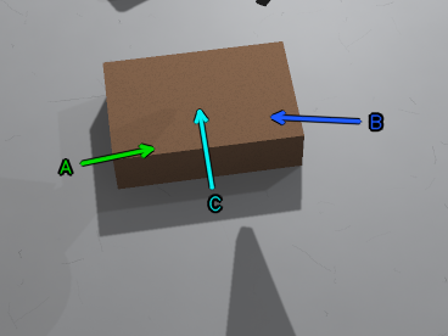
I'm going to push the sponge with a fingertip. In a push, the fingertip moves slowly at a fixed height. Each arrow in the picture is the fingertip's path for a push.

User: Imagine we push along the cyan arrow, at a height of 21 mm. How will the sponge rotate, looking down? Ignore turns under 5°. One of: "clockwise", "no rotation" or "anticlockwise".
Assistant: no rotation

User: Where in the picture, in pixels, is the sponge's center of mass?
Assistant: [202, 113]

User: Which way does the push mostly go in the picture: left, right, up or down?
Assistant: up

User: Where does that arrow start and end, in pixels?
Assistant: From [212, 187] to [199, 111]
